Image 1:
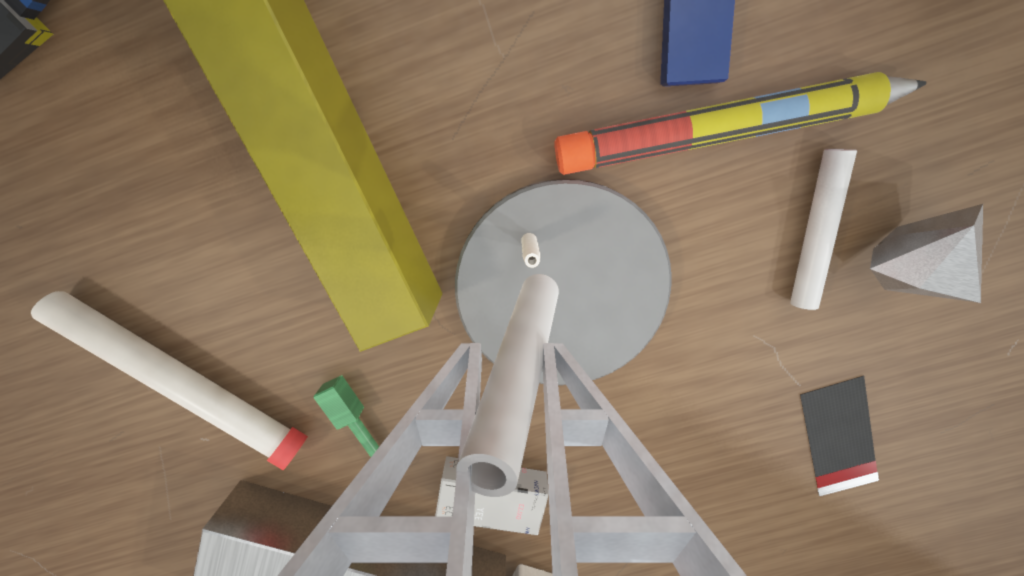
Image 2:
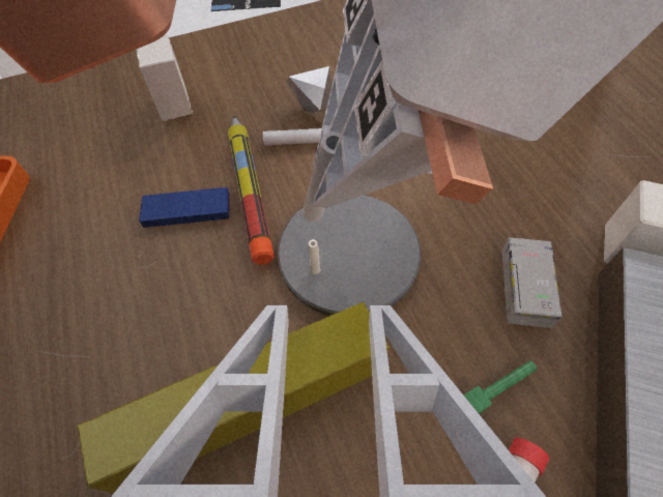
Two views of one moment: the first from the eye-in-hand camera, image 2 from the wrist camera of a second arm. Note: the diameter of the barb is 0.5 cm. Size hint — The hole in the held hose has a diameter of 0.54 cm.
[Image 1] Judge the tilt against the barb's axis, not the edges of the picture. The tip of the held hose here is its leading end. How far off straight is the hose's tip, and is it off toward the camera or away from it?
9°, toward the camera
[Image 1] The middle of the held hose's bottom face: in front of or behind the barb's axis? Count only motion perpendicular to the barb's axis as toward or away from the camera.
Behind
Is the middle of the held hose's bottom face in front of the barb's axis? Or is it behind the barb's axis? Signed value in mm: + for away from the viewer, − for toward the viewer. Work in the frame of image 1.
1.2
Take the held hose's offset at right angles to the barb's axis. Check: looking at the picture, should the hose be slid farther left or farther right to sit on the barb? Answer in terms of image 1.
Farther left
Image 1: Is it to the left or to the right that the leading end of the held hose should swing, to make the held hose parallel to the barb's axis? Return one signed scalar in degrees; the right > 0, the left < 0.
-13
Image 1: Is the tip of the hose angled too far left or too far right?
Too far right
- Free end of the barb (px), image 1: x=532, y=260
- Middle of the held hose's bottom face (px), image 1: x=540, y=289
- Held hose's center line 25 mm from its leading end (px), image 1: x=520, y=357
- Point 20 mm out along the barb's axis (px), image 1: x=535, y=283
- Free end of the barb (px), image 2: x=312, y=243
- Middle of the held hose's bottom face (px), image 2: x=312, y=213
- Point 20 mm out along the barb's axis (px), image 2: x=310, y=216
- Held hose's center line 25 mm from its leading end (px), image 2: x=321, y=183
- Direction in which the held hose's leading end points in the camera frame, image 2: [-0.17, 0.37, 0.92]
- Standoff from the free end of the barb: 21.1 mm
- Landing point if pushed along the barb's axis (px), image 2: x=315, y=241
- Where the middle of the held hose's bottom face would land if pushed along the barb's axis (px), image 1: x=535, y=264
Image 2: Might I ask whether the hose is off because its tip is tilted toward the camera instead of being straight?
No
